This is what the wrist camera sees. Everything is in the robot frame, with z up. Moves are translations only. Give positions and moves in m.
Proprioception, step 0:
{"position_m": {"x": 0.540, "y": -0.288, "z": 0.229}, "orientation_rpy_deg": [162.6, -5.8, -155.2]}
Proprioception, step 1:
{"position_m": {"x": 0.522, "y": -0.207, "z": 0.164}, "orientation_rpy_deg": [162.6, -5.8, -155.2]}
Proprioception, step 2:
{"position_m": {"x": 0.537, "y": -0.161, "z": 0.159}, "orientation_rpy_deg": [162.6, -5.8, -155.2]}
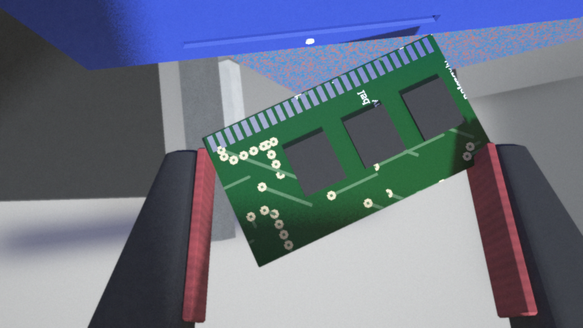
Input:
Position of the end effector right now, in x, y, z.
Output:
{"x": 0.537, "y": -0.161, "z": 0.159}

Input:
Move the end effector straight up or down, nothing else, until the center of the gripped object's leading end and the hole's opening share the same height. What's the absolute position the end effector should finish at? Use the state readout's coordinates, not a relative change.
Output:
{"x": 0.537, "y": -0.161, "z": 0.147}

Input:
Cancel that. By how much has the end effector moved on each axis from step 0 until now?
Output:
{"x": -0.003, "y": 0.127, "z": -0.070}

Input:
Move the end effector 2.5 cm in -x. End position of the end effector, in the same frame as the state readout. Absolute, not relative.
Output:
{"x": 0.512, "y": -0.161, "z": 0.159}
